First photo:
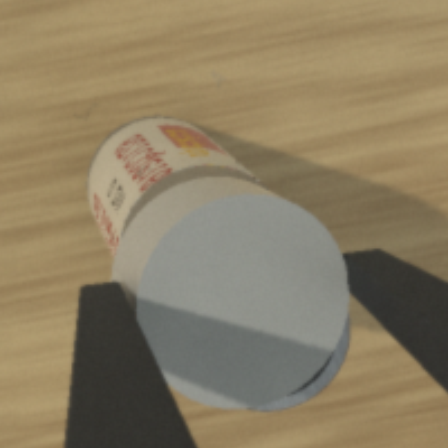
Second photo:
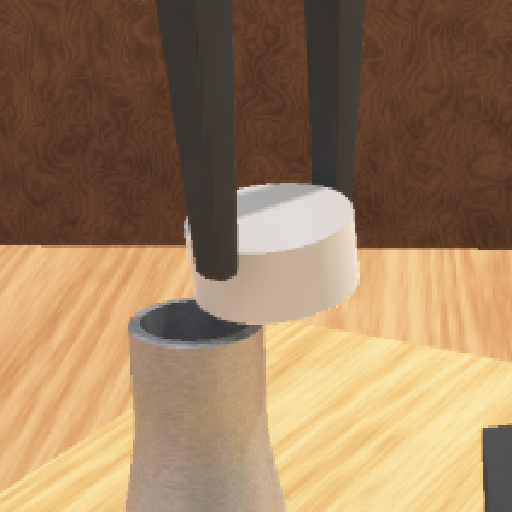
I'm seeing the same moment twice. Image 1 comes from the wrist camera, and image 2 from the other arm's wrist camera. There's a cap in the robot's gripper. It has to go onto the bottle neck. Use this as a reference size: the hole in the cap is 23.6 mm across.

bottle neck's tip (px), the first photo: (269, 335)
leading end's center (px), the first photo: (210, 277)
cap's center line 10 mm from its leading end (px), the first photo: (237, 298)
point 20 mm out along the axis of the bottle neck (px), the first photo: (308, 386)
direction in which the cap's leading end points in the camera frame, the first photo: [-0.14, -0.16, 0.98]
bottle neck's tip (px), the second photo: (196, 319)
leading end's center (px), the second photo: (276, 285)
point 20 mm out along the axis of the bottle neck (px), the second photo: (190, 201)
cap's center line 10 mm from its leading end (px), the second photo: (269, 229)
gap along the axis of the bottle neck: 5.3 mm
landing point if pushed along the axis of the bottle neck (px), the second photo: (277, 316)
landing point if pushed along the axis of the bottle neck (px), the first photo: (203, 267)
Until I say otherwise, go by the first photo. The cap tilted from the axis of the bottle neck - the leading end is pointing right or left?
left
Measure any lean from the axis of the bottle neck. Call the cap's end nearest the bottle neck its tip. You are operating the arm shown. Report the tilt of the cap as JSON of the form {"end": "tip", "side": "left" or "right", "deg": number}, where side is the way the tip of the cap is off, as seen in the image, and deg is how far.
{"end": "tip", "side": "left", "deg": 8.0}
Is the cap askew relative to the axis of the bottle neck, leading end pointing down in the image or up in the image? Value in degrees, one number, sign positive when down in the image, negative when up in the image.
0.6
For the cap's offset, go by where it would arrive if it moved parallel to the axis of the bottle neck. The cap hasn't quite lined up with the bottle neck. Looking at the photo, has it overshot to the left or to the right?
It has overshot to the left.
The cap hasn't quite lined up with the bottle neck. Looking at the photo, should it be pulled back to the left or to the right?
It should be pulled back to the right.
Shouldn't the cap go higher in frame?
No
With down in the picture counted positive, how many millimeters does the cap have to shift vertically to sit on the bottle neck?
9.4 mm
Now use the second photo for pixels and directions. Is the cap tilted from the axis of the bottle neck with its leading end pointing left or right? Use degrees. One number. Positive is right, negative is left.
5.0
